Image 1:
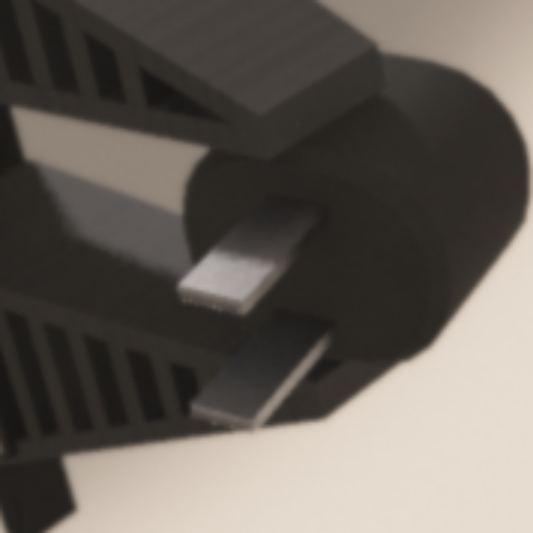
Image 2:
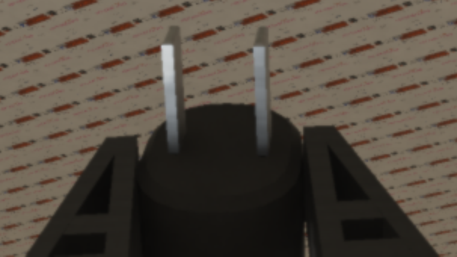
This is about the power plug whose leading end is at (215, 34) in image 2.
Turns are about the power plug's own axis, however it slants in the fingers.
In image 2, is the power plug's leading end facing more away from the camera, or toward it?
toward
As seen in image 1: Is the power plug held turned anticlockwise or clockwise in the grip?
clockwise
